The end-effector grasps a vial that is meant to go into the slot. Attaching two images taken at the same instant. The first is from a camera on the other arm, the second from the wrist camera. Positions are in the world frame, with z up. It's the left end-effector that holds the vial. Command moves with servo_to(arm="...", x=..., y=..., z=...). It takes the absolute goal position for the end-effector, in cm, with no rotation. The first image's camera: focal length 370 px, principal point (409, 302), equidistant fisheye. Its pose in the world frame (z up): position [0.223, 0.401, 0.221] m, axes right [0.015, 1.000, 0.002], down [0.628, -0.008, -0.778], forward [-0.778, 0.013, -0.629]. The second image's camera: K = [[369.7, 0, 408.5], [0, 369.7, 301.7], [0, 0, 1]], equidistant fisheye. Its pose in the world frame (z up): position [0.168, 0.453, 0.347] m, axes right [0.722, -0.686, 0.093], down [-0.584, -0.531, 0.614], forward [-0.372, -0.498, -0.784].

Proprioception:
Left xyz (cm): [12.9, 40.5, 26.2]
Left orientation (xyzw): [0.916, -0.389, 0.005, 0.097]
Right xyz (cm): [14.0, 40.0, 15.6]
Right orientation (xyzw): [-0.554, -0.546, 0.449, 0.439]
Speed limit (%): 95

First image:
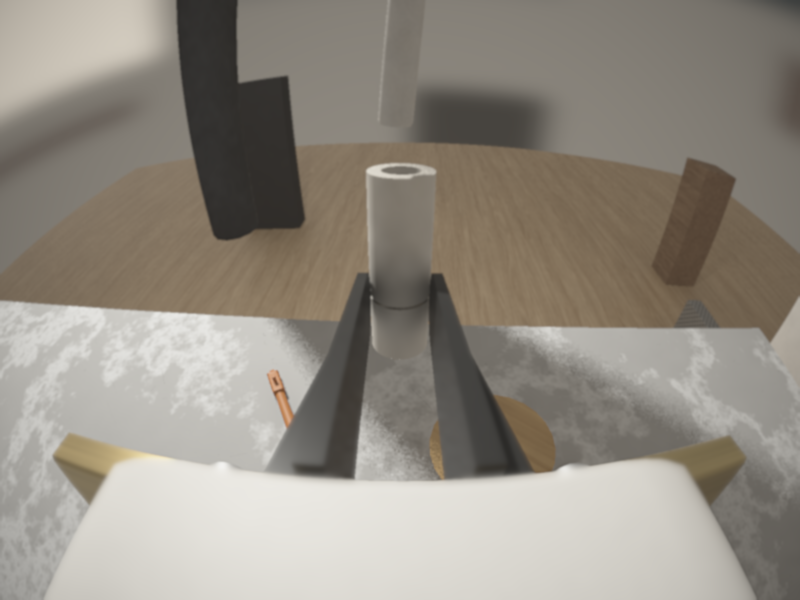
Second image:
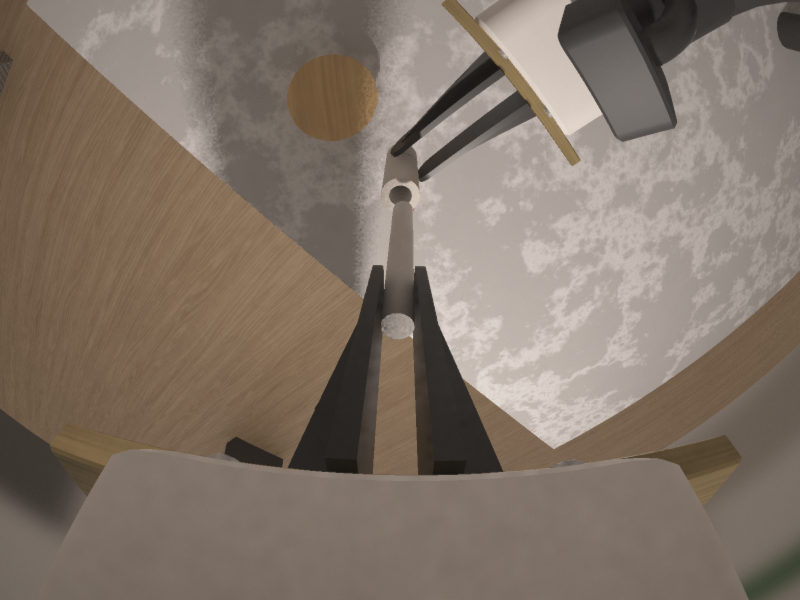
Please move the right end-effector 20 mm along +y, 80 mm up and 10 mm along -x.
servo_to(arm="right", x=13.0, y=42.0, z=23.6)
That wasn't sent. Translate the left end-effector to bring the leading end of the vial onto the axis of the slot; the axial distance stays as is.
servo_to(arm="left", x=12.9, y=40.7, z=26.2)
